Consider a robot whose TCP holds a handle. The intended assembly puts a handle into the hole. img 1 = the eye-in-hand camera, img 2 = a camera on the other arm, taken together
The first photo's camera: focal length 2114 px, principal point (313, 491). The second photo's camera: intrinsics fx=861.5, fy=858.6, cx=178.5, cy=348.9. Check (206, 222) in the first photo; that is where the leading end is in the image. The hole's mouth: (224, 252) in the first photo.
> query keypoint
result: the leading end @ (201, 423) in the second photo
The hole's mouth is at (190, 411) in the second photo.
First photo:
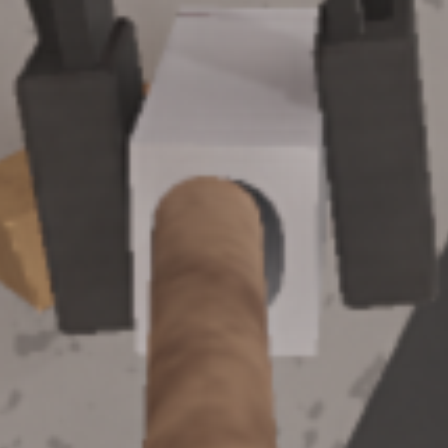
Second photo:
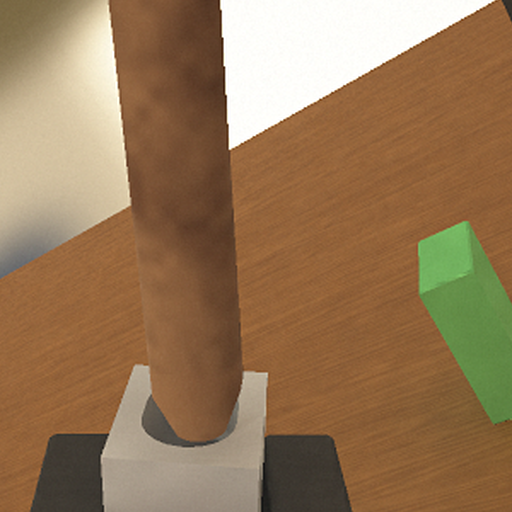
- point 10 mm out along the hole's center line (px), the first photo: (214, 304)
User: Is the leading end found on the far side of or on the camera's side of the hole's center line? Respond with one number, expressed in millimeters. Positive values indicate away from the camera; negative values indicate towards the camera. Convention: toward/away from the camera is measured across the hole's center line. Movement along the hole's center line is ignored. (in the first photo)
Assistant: -2.1
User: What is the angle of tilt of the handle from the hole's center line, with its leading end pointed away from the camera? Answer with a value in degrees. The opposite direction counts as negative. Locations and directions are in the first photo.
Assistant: -2
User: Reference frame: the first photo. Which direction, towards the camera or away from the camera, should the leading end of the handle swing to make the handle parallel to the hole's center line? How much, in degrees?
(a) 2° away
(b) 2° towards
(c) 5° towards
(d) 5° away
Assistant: a
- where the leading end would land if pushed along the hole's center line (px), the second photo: (201, 427)
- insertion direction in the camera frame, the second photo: [0.01, 0.88, 0.48]
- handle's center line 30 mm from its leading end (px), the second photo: (171, 69)
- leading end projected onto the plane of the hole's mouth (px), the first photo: (206, 220)
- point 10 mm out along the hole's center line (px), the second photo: (190, 313)
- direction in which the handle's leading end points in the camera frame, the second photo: [0.08, 0.91, 0.42]
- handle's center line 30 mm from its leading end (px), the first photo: (209, 418)
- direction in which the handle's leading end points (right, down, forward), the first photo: [-0.05, -0.50, 0.87]
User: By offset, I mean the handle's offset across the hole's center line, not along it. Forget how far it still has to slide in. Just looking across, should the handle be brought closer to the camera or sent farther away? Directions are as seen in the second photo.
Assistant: farther away
